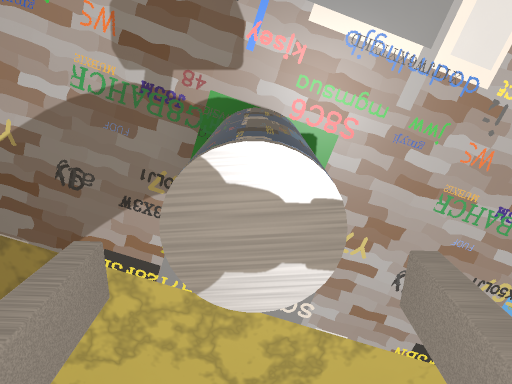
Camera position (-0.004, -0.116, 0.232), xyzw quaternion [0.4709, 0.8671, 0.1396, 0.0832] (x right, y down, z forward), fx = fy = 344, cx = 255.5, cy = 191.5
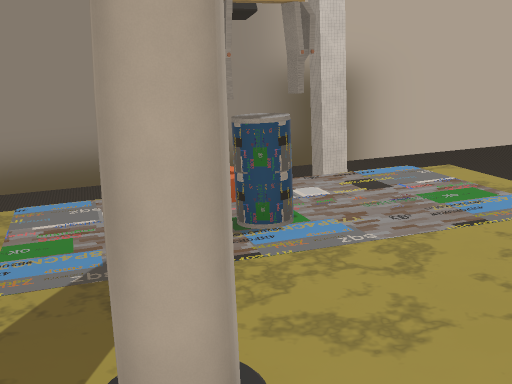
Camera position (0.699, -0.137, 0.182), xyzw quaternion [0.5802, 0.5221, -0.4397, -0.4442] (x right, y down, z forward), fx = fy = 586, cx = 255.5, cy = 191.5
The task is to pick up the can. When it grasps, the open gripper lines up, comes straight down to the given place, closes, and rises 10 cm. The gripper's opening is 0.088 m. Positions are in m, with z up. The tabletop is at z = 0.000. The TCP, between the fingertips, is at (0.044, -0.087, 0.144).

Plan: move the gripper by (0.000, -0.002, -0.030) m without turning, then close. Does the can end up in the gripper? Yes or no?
Yes

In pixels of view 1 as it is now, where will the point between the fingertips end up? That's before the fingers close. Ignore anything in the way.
(250, 229)

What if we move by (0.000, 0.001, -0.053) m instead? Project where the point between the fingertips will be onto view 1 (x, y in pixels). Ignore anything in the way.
(259, 210)

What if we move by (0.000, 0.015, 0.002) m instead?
(296, 301)

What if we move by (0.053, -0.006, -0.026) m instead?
(173, 329)

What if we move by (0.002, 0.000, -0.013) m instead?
(252, 257)

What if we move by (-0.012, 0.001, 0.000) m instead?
(279, 245)

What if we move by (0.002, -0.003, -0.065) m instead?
(249, 200)

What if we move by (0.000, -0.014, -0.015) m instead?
(221, 230)

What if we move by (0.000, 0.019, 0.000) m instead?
(307, 305)
